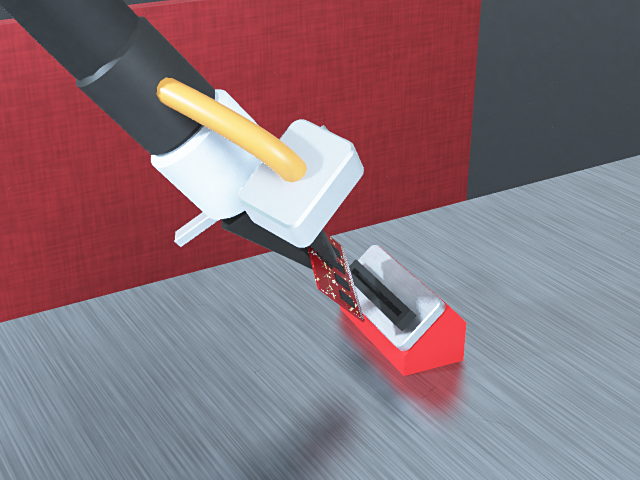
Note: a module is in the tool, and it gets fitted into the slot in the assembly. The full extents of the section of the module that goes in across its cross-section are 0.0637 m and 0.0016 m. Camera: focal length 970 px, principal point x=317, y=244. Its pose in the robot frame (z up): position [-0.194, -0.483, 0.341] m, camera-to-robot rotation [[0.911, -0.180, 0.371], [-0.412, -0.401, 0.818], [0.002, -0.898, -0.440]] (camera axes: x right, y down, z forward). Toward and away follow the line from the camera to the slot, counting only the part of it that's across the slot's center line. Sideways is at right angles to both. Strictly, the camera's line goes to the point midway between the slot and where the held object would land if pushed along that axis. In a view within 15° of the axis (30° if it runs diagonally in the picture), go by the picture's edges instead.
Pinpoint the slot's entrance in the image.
x=374, y=290

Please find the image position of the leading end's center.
x=352, y=283

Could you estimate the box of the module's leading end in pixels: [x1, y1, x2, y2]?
[342, 248, 364, 321]

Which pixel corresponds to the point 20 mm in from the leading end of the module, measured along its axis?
x=334, y=269

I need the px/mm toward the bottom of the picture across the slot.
1.6

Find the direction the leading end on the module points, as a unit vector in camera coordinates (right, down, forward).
[0.60, 0.47, 0.65]

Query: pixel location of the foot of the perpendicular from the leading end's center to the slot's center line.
x=357, y=275

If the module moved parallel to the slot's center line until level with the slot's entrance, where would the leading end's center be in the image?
x=370, y=298

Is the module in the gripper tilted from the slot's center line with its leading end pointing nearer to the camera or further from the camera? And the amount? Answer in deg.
5° further

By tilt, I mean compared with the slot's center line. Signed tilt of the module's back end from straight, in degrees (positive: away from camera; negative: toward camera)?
-5°

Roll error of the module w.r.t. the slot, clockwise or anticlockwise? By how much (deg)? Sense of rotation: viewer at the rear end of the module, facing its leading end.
22° clockwise

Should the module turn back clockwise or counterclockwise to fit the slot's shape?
counterclockwise

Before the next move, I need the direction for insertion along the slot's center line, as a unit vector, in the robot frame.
[0.67, 0.00, -0.74]

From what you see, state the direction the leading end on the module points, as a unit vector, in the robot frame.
[0.70, 0.09, -0.71]

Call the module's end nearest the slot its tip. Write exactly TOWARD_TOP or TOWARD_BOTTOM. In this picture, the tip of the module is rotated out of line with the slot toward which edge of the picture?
TOWARD_TOP

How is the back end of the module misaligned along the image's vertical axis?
Tilted down
